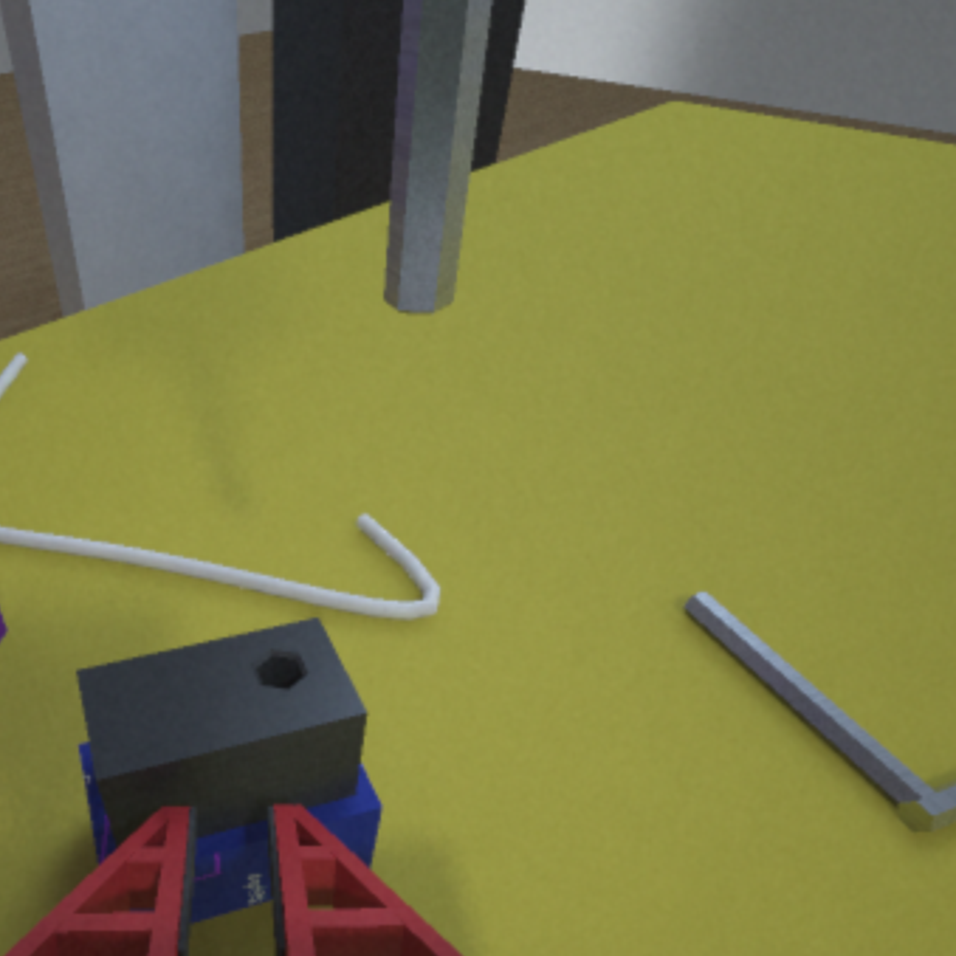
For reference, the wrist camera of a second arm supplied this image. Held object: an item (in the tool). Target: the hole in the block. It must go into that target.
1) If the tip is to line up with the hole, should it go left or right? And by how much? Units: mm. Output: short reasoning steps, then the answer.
Tip at (417, 305), hole at (279, 669)
Gap along the axis ≈ 63.6 mm
Pushed straight in, it lands at (368, 669)
Its miss has a component of 88.6 px right
Scale that way ≈ 5.56 px/mm
Offset = 88.6 / 5.56 = 15.9 mm
Final answer: left, 15.9 mm
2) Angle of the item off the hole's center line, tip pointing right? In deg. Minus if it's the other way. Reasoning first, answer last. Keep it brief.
Tip at (417, 305)
20 mm back along its center line: (438, 93)
If it were straight, that would be at (446, 95)
The difference has a component of 7.2 px left
At about 10.2 px/mm, that's 7.2 / 10.2 = 0.7 mm
Its rear end leans asin(0.7 / 20) = 2° that way, so its tip points right
Final answer: 2
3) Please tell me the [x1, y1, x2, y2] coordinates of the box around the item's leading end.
[389, 296, 446, 314]
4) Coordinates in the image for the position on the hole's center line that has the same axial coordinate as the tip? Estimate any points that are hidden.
(282, 305)
